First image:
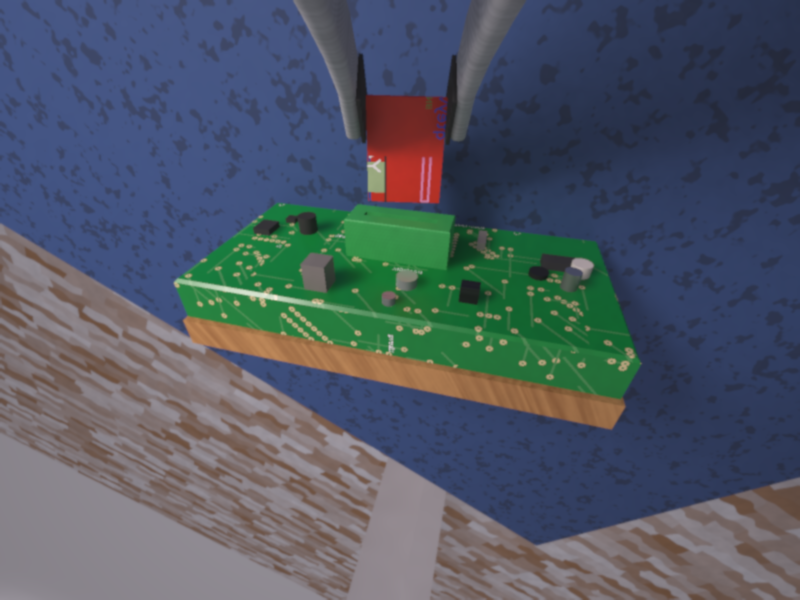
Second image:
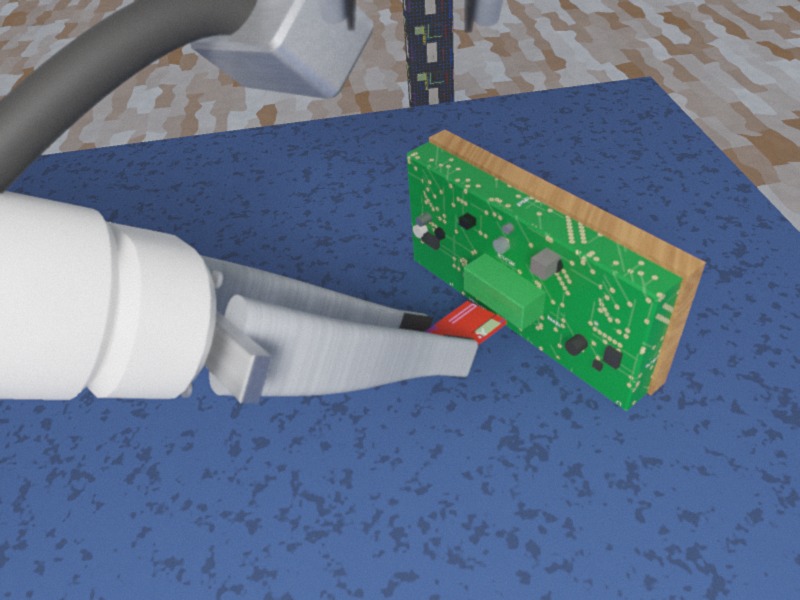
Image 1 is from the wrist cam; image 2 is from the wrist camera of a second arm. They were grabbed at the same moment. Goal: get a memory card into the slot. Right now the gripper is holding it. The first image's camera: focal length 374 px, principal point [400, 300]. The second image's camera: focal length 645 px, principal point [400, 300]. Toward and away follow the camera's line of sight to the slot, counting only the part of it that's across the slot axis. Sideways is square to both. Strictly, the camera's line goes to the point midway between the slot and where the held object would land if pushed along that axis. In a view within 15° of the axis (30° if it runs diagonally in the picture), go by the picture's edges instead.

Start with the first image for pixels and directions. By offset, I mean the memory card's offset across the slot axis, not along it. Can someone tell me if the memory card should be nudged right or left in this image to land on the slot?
It should be nudged left.
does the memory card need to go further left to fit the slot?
yes
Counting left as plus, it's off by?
-0.9 mm
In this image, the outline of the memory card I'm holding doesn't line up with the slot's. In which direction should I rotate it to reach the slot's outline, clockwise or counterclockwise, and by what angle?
Clockwise, 13.0°.
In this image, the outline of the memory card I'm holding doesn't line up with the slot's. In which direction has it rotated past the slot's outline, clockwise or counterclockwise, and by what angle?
Counterclockwise, 13.0°.
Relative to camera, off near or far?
Far
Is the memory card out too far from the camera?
Yes
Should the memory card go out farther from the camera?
No
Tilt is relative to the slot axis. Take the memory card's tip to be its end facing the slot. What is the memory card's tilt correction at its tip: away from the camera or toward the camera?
The tip needs 2.5° away from the camera.
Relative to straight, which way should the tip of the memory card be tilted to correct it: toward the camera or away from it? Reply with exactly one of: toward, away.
away
